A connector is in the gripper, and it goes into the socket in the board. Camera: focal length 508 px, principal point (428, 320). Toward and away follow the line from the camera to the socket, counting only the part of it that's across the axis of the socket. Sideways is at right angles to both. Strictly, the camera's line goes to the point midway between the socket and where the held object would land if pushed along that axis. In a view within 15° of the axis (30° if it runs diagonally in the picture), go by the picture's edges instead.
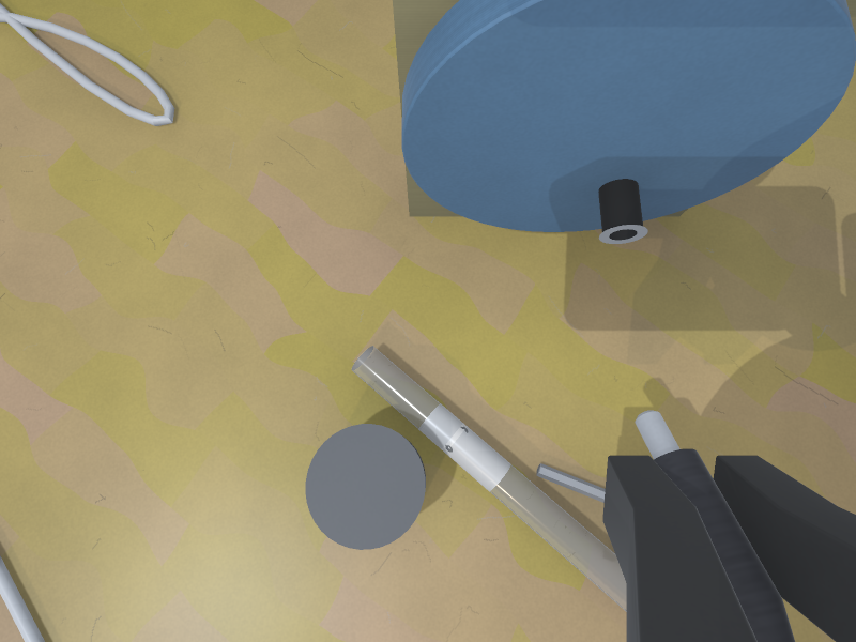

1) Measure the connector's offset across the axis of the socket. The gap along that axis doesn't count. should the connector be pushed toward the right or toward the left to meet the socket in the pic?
toward the left

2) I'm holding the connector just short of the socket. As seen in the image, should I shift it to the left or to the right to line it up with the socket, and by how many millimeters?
To the left, 1 mm

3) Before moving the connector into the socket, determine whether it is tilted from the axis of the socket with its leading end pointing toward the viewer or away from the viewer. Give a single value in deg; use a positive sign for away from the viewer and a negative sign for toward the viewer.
21

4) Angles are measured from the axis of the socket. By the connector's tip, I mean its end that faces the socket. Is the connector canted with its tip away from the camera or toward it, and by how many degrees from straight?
Tip away from the camera, 21°

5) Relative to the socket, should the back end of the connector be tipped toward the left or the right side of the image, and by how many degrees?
Toward the left side, 19 degrees

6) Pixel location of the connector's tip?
(645, 415)

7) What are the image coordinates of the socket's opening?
(623, 234)

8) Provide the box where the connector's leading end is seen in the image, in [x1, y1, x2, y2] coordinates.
[637, 410, 654, 419]

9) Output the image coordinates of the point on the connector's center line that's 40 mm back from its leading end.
(757, 624)

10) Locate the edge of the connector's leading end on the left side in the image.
(637, 418)

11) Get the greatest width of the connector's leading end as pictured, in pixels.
19 px

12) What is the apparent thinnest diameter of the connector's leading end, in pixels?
7 px

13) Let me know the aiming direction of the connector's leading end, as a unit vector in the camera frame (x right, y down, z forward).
[-0.18, -0.74, 0.65]

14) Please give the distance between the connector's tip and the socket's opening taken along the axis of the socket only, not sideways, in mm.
42 mm

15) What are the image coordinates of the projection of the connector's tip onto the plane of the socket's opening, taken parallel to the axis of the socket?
(626, 235)
